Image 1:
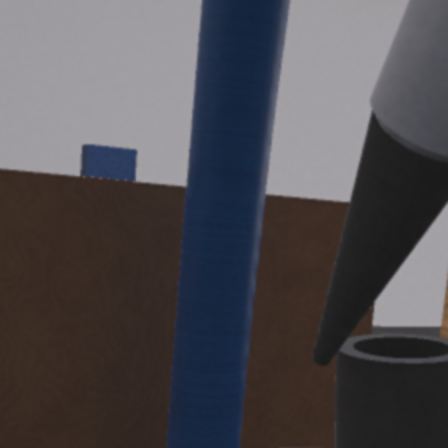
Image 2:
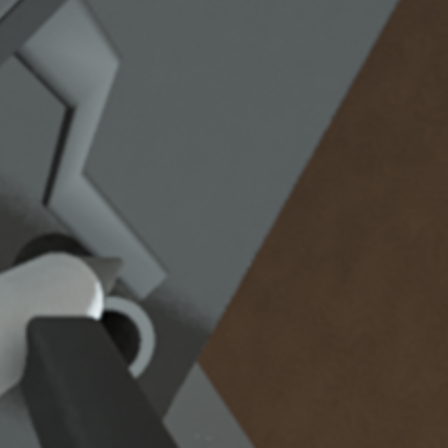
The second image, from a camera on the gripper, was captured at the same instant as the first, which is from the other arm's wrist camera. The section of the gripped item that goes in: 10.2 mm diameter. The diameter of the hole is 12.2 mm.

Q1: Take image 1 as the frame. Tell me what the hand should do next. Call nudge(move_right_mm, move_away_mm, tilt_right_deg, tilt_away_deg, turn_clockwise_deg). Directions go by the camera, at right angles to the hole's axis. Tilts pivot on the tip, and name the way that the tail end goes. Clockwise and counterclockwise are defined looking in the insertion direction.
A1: nudge(9.3, 10.6, -20, 29, 0)
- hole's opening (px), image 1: [402, 347]
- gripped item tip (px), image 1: [321, 359]
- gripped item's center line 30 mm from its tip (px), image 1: [434, 116]
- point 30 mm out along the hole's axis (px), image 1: [410, 93]
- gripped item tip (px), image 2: [117, 263]
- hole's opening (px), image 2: [105, 344]
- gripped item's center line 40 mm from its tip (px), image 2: [33, 311]
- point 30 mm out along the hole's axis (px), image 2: [175, 441]
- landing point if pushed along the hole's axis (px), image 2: [116, 261]
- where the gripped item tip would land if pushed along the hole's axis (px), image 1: [321, 365]
